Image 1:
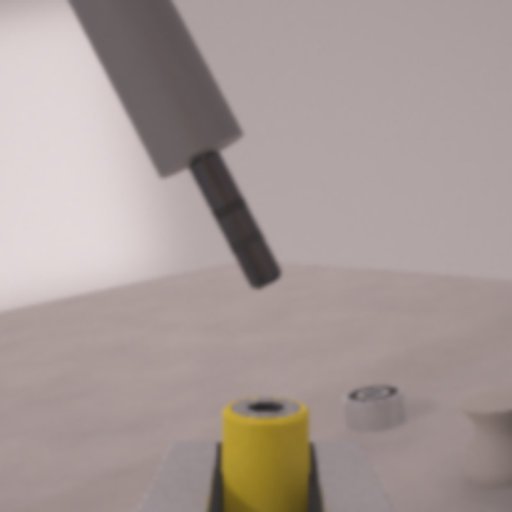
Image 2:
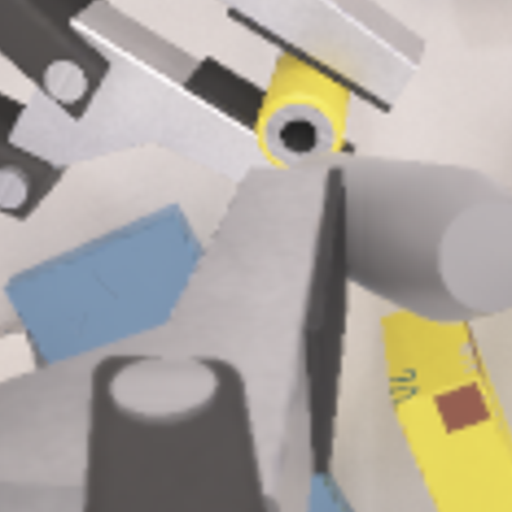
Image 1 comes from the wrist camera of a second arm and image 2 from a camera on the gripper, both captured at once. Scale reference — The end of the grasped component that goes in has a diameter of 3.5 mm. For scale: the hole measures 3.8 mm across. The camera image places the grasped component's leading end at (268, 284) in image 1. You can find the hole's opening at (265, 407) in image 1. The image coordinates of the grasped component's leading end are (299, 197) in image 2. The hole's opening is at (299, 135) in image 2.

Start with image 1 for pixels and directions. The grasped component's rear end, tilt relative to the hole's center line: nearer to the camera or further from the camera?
Further
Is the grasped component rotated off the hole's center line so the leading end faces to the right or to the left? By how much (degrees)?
Right, 27 degrees
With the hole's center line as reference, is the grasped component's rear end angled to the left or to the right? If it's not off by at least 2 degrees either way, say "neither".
Left
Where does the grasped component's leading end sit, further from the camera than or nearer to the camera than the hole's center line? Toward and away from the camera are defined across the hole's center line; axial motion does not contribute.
Further
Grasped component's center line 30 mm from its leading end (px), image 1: (128, 16)
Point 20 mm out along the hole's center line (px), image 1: (265, 202)
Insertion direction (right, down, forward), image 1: [0.00, 0.98, 0.21]
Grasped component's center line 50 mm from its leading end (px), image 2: (467, 249)
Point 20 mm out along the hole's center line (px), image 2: (279, 227)
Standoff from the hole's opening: 12.1 mm
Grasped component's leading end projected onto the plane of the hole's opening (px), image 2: (309, 144)
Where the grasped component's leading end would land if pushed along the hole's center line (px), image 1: (268, 403)
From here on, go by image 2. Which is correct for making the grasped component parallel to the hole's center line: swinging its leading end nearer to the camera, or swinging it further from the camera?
Nearer
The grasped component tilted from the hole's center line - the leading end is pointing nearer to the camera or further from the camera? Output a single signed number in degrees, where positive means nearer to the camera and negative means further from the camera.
-25
